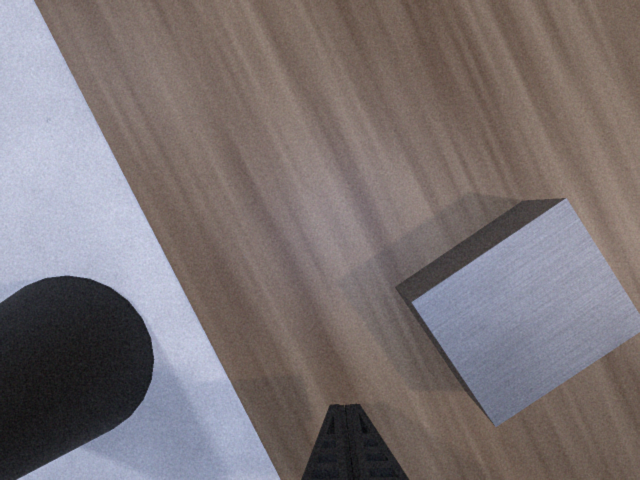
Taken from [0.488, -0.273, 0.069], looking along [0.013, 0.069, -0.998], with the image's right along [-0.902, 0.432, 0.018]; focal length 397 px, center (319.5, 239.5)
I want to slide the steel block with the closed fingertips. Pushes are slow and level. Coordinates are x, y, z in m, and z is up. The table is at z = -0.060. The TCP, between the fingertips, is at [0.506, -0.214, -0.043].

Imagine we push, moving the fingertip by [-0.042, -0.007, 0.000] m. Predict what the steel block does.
It slides along with almost no turn.

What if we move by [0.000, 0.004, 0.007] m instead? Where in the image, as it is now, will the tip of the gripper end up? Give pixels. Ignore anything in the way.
[352, 451]

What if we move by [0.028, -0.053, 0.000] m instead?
[176, 306]
